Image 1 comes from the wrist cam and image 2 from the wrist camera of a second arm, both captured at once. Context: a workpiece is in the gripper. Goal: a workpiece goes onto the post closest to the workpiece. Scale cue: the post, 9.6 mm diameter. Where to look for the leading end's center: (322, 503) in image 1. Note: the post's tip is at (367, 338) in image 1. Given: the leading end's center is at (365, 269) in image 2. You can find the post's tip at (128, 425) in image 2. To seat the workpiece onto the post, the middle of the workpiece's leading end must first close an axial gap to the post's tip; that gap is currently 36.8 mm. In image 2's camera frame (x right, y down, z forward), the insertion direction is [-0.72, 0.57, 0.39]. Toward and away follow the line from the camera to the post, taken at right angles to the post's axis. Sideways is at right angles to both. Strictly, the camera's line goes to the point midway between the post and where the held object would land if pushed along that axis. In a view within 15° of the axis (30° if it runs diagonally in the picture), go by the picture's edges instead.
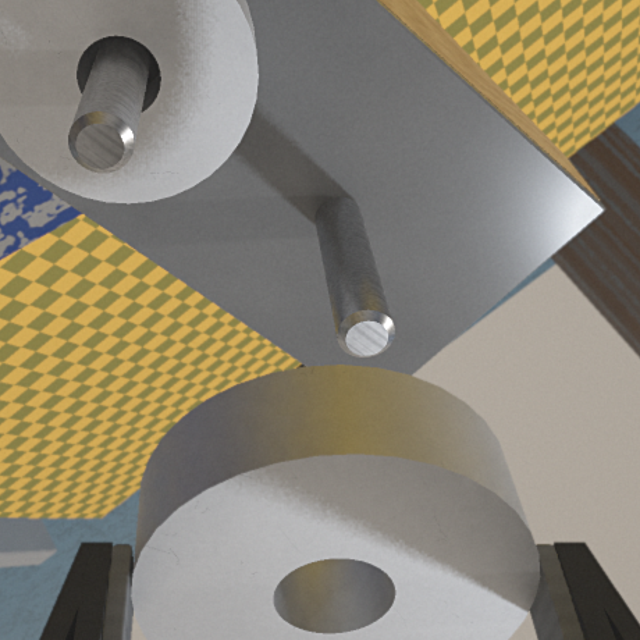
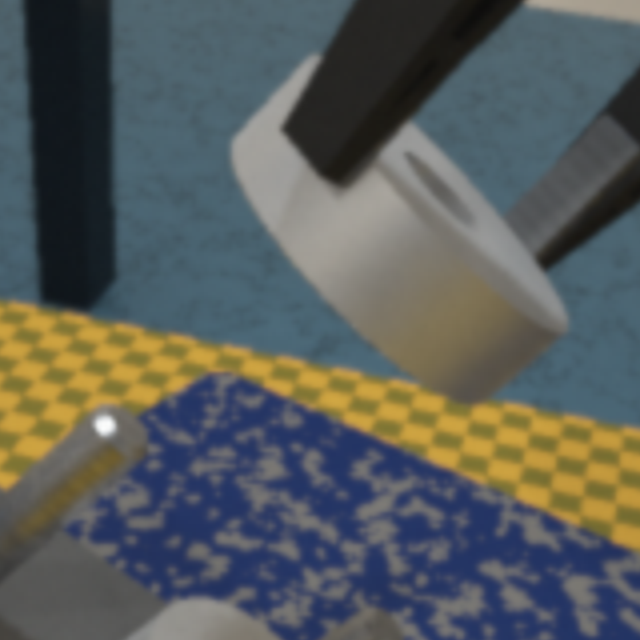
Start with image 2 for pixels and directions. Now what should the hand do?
Swing the workpiece's back end 3 degrees down in the image, pivoting on its leading end. Move the workpiece 0.0051 m up in the image and 0.0095 m closer to the camera. Then push it straight on.
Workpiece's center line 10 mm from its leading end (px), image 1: (330, 566)
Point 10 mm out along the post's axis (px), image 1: (375, 375)
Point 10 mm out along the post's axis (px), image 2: (178, 381)
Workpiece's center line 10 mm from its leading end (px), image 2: (419, 216)
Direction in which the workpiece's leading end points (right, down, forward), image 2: [-0.69, 0.62, 0.37]
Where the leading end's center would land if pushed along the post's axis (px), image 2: (177, 432)
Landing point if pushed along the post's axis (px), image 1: (301, 339)
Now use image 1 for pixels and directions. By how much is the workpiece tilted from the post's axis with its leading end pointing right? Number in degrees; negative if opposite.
1
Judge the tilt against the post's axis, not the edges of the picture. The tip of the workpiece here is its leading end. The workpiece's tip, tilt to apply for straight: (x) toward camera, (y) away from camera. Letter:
y
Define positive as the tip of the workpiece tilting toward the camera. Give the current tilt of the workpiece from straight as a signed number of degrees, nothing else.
3
